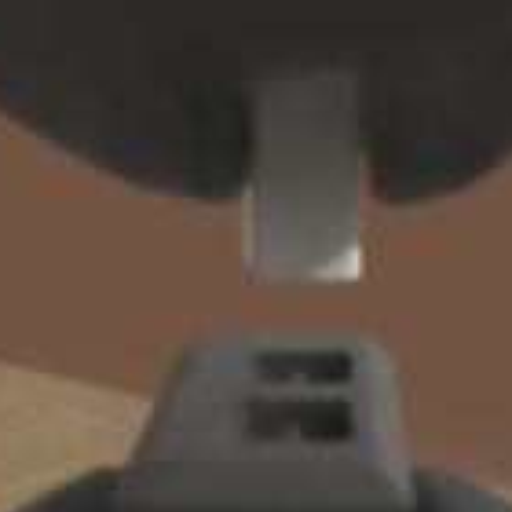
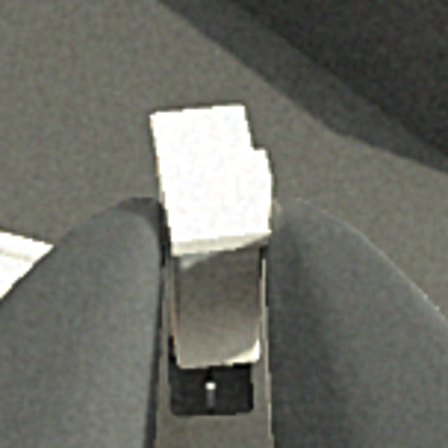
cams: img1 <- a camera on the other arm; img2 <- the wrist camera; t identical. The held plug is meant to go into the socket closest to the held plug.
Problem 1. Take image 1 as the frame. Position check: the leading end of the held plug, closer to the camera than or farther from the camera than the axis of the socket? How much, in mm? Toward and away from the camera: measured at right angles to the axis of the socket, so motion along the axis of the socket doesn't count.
Farther, 0.1 mm
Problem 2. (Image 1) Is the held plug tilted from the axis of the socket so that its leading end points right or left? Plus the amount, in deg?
0°
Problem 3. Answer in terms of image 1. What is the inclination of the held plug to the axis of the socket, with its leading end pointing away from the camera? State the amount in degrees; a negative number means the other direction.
0
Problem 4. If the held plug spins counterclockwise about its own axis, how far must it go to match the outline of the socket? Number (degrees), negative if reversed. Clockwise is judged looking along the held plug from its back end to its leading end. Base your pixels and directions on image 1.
-6
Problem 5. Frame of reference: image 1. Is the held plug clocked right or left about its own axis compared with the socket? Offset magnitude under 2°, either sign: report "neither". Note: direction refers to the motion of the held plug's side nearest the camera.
Right
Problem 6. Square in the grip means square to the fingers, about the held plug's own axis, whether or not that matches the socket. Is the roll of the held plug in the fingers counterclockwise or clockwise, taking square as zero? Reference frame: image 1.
Counterclockwise
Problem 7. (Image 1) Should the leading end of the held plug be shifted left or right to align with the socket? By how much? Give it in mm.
0.0 mm
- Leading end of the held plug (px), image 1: x=299, y=268
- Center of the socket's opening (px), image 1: x=298, y=366
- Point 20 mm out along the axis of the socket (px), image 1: x=301, y=127
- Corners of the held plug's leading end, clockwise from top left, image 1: x=244, y=257, x=341, y=257, x=359, y=280, x=254, y=281
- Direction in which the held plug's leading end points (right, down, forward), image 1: [-0.01, 0.96, 0.27]
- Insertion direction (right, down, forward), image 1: [-0.01, 0.96, 0.27]
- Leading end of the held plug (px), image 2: x=209, y=309
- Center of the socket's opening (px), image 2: x=209, y=356
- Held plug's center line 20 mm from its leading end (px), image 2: x=208, y=183
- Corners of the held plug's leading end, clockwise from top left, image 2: x=161, y=260, x=237, y=251, x=259, y=361, x=178, y=371
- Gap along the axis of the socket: 8.3 mm
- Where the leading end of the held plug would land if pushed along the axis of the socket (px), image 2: x=209, y=355
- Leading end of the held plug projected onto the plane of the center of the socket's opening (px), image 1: x=298, y=366
